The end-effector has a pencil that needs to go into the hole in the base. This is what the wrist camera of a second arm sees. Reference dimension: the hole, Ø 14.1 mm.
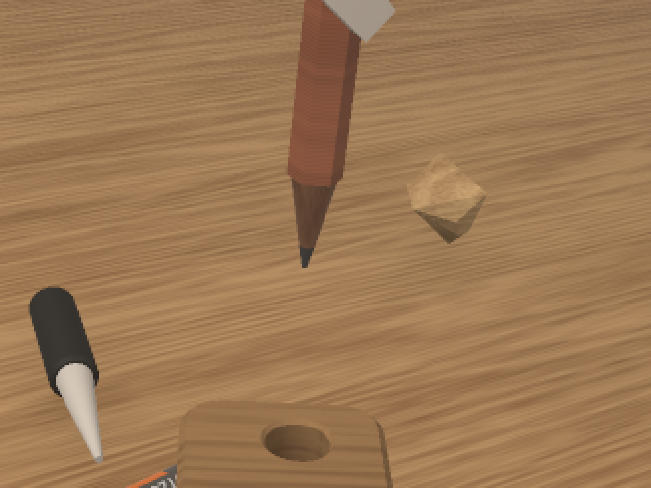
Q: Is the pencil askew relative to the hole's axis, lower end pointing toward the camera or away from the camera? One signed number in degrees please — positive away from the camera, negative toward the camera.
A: -1
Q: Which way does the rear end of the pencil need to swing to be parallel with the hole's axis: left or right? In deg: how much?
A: 1° left
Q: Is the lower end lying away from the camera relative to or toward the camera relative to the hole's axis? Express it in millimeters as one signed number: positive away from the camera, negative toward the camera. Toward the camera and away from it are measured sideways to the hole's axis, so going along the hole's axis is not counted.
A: 1
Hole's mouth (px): [298, 439]
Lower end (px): [304, 266]
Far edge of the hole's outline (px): [299, 420]
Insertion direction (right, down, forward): [-0.07, 0.80, 0.60]
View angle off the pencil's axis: 63°
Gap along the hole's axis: 41 mm
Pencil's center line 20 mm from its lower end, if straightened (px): [312, 171]
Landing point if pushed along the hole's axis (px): [288, 436]
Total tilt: 1°
